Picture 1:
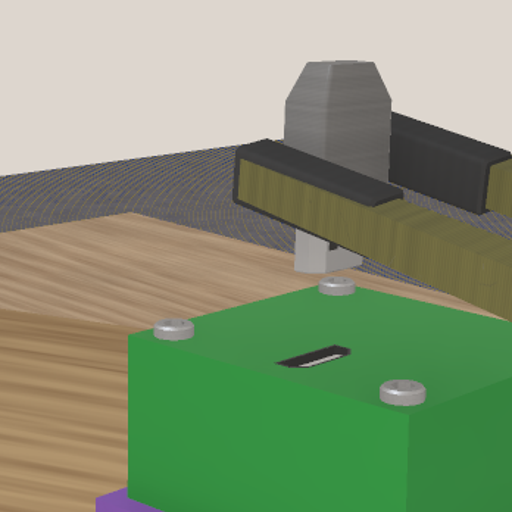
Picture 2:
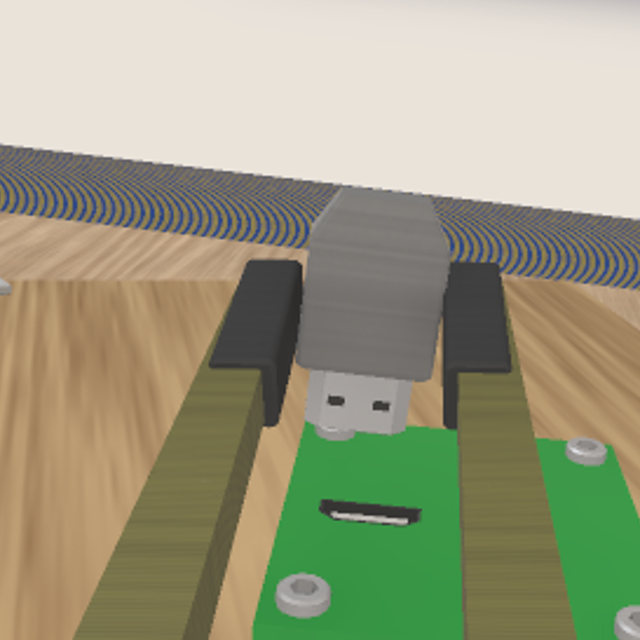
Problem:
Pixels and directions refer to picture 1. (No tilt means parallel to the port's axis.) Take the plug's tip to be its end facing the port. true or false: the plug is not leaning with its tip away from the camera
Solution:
true

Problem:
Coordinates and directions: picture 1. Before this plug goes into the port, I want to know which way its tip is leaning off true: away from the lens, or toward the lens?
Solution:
Toward the lens

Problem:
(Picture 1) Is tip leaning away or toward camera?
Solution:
toward

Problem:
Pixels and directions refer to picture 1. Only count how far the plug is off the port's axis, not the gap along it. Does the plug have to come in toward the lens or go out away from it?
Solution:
out

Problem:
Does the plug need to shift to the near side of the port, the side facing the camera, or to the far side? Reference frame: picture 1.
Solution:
far

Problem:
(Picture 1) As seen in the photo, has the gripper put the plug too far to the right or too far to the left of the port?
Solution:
It has put it too far to the right.
